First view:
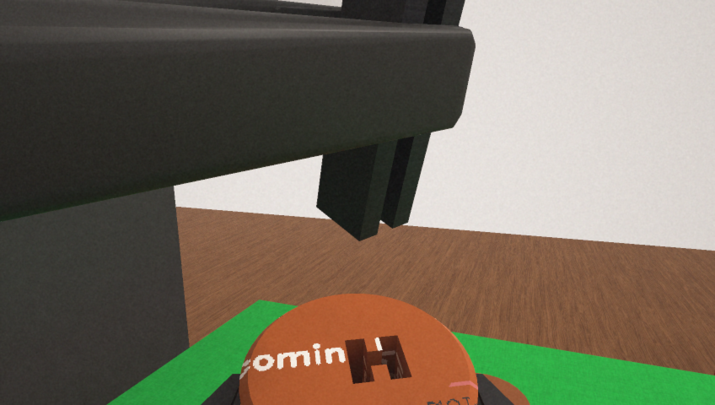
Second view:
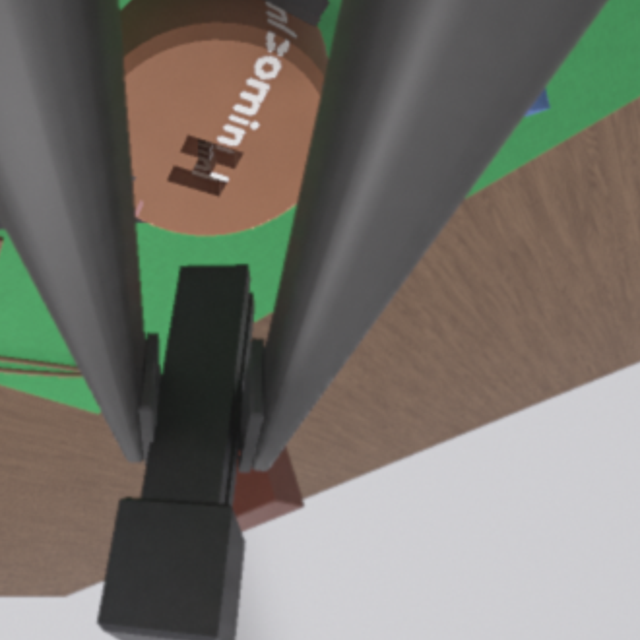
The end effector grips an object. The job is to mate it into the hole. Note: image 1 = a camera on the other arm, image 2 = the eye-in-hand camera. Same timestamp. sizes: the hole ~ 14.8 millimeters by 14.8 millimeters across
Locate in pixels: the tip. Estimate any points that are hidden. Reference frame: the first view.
x=362, y=214
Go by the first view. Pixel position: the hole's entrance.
x=376, y=357
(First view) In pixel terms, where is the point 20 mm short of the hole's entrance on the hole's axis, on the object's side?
x=380, y=295
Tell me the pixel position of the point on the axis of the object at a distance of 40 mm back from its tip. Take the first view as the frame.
x=399, y=19
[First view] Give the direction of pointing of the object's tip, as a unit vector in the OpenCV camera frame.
[-0.16, 0.85, 0.50]
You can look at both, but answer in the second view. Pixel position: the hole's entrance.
x=204, y=167
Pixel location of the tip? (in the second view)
x=218, y=286
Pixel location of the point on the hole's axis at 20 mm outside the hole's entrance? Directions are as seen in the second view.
x=205, y=226
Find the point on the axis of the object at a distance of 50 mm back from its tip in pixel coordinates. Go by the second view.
x=187, y=505
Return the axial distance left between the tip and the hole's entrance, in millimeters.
42 mm
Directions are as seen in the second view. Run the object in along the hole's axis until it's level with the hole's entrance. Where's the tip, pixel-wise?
x=214, y=151
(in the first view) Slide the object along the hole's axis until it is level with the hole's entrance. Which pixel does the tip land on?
x=357, y=358
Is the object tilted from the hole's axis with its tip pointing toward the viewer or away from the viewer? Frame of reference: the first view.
away
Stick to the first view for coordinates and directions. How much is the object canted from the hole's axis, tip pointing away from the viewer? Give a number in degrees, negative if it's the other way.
4.5
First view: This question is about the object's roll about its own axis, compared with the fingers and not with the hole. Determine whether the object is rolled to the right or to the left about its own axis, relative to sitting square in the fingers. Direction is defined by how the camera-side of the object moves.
right
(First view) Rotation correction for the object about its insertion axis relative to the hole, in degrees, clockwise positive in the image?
+32.2
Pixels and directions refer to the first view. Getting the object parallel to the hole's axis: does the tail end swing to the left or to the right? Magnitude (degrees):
left, 7.8 degrees
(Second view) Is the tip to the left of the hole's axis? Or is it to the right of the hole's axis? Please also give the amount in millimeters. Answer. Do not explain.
right, 3 mm
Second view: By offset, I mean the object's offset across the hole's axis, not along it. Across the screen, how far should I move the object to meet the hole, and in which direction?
3 mm to the left
